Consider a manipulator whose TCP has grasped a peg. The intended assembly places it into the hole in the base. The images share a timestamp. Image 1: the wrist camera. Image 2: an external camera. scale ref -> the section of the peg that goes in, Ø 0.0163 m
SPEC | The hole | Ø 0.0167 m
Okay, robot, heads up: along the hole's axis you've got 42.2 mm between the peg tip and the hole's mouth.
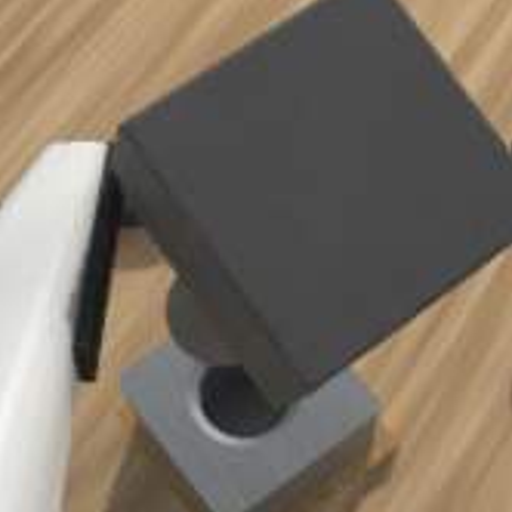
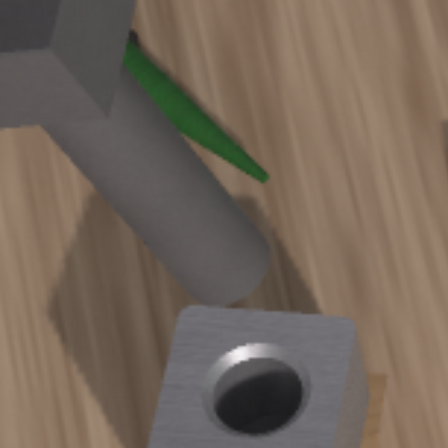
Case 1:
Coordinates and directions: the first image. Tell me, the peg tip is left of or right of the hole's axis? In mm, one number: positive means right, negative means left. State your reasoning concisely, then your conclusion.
Tip at (220, 310), hole at (244, 390)
Gap along the axis ≈ 42.2 mm
Pushed straight in, it lands at (238, 390)
Its miss has a component of 5.8 px left
Scale that way ≈ 5.64 px/mm
Offset = 5.8 / 5.64 = 1.0 mm
=> -1.0
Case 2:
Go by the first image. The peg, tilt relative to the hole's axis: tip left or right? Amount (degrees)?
9 degrees left
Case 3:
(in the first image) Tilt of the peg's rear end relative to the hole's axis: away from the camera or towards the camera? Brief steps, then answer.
Tip at (220, 310)
50 mm back along its center line: (276, 246)
If it were straight, that would be at (187, 159)
The difference has a component of 95.8 px towards the camera
At about 8.21 px/mm, that's 95.8 / 8.21 = 11.7 mm
Its rear end leans asin(11.7 / 50) = 14° that way, so its tip points away from the camera
=> Towards
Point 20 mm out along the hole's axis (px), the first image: (237, 356)
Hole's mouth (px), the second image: (256, 390)
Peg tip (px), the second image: (226, 265)
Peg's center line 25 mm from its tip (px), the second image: (163, 190)
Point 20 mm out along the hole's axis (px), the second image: (240, 335)
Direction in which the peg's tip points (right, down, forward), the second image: [0.26, 0.52, 0.81]
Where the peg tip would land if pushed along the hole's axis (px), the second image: (260, 386)
